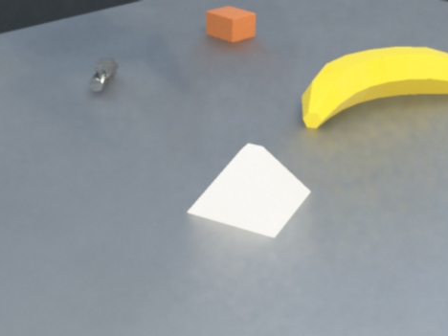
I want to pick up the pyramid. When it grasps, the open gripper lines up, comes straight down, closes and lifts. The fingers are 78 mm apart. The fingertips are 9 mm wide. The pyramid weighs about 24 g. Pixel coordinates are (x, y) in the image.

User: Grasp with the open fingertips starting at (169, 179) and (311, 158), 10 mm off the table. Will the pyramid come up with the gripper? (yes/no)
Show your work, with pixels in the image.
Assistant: Way in: clear.
The fingers overlap it by 12 mm from their tips.
They meet a corner or a slope.
That's too steep for friction to hold.
Answer: no
